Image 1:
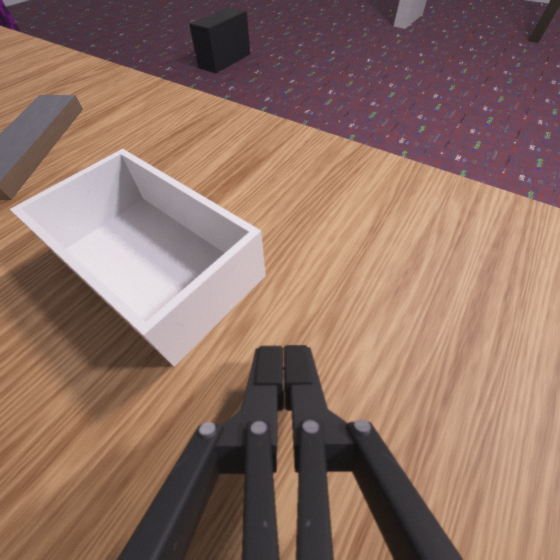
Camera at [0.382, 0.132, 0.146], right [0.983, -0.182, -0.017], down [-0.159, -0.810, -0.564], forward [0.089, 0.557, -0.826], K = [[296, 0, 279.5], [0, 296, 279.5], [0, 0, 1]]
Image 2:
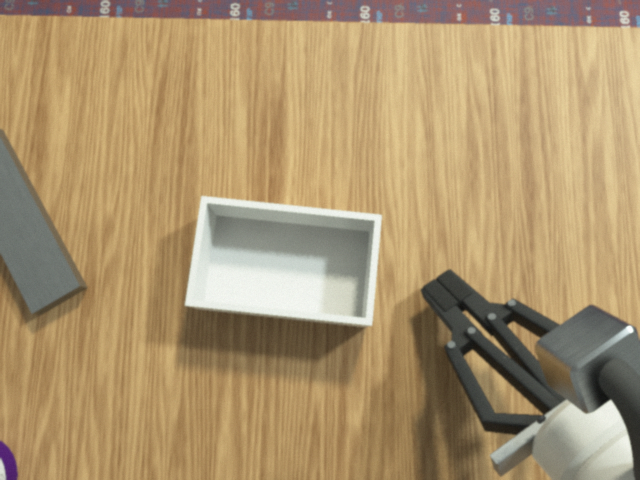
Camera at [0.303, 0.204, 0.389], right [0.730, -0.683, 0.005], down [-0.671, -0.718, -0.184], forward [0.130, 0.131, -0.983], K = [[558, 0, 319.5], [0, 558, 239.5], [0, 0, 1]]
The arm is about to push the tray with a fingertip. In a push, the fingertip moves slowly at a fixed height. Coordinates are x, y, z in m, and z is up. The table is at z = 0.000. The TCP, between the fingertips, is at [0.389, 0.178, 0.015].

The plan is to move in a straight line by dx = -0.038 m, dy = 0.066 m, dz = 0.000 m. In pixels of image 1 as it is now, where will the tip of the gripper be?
[195, 258]

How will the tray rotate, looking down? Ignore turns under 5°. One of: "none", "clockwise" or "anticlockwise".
anticlockwise
